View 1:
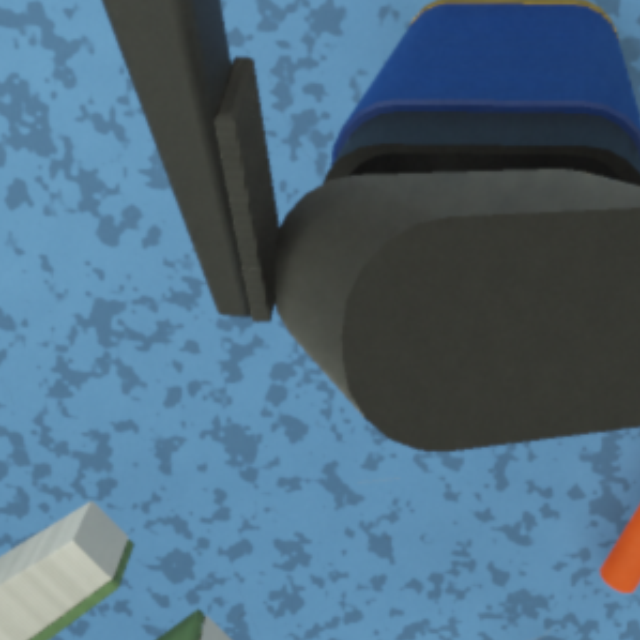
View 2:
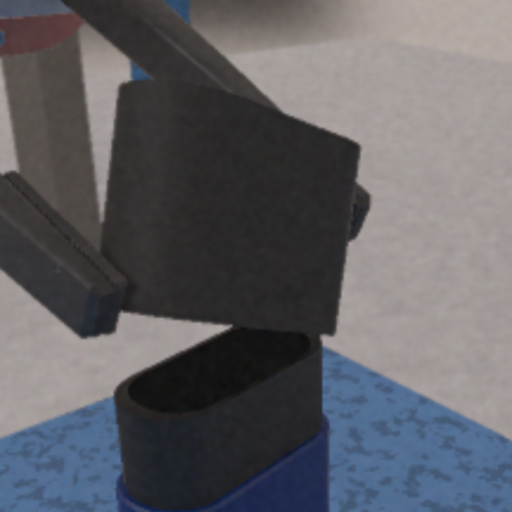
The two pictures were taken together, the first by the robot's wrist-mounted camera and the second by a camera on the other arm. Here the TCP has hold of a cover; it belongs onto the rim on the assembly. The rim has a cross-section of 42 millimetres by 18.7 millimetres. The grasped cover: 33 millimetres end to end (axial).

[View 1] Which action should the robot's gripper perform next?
Tilt the cover's back end 21° to the left and 14° away from the viewer, pivoting on its leading end. Turn it 2° anticlockwise, as seen from its back end. Shift the cover 0.002 m to the right and 0.003 m toward the viewer. Then push it straight on.

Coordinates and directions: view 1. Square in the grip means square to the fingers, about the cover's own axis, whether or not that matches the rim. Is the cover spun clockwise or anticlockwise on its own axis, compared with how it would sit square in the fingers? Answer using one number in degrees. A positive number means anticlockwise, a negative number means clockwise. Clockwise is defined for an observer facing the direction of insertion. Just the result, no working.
2
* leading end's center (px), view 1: (461, 263)
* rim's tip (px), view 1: (485, 217)
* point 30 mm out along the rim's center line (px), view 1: (470, 309)
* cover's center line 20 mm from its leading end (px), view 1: (525, 298)
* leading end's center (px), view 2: (223, 322)
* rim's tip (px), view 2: (223, 364)
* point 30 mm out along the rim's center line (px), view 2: (214, 194)
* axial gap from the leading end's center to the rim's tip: 0.010 m
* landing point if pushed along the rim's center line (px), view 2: (225, 374)
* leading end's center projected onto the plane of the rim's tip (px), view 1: (467, 237)
